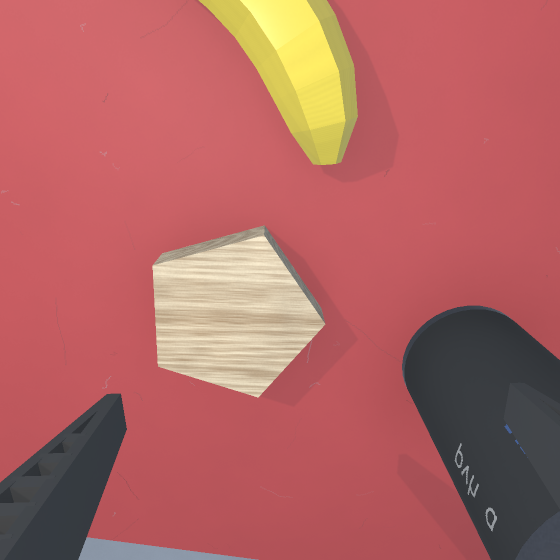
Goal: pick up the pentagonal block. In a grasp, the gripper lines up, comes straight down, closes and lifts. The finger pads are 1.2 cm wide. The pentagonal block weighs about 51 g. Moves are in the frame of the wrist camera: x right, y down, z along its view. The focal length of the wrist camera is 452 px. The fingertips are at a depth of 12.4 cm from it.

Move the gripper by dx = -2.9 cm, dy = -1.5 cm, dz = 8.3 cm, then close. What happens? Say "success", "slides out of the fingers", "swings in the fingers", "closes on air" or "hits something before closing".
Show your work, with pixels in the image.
Open fingertips: (124, 326) and (353, 320)
Their height above the table: 2.2 cm
Way in: clear.
Between the pads: nothing. They close 0.3 cm short of it.
Answer: closes on air
